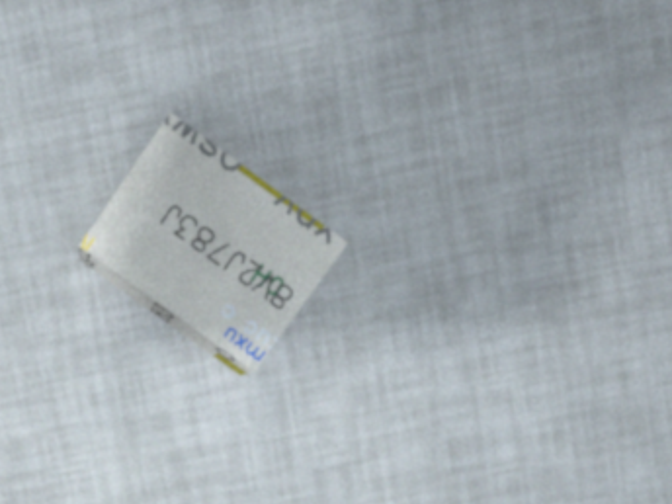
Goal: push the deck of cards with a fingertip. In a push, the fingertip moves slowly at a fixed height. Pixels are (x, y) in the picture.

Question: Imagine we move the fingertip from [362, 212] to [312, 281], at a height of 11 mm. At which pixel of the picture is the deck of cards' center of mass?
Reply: [207, 251]

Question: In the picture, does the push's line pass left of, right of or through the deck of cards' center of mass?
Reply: Right of it

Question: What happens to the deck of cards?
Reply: It slides, and turns clockwise by about 20° (seen from above).
